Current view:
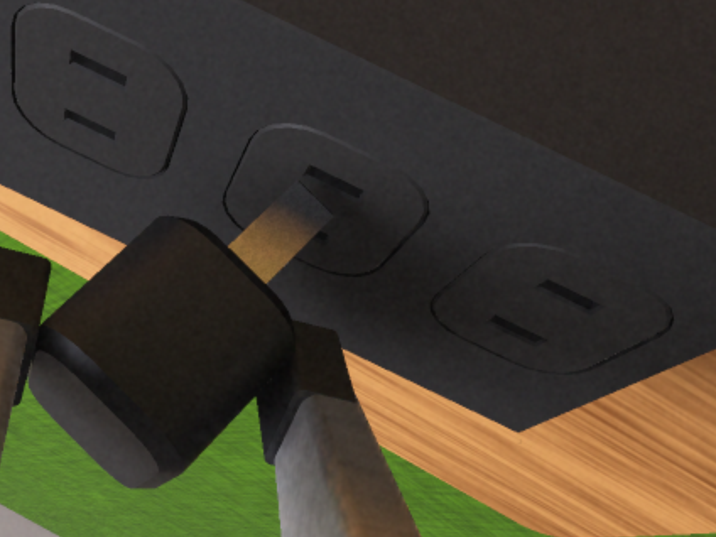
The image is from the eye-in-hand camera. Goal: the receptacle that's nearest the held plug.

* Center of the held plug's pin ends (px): (297, 218)
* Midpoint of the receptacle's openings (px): (318, 207)
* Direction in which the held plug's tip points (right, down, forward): [0.68, -0.67, 0.31]
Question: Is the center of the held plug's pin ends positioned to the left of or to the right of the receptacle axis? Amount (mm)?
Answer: Left, 1.9 mm
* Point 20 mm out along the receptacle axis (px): (261, 338)
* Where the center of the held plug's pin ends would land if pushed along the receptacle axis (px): (304, 202)
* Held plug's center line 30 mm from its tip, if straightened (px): (207, 422)
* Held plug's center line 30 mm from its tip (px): (138, 375)
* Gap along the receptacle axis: 2.7 mm
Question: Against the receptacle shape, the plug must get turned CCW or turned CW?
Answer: CCW
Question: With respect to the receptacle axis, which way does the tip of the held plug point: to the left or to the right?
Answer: Right
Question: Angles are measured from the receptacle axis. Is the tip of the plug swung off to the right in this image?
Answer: Yes.
